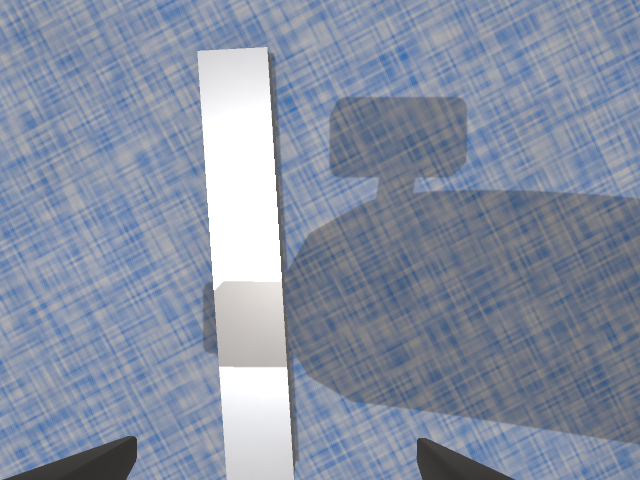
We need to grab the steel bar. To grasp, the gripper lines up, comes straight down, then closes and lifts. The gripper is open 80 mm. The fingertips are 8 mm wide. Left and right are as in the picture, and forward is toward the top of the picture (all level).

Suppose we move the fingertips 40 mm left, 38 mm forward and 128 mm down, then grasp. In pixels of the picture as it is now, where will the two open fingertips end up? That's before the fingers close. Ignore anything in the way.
[147, 268] and [295, 269]

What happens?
It's held firmly, and lifts cleanly.

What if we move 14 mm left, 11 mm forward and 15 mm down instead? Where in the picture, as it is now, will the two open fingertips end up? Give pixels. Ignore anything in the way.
[108, 391] and [363, 393]

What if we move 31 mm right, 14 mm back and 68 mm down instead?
[267, 403] and [455, 405]

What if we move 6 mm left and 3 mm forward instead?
[115, 436] and [395, 438]
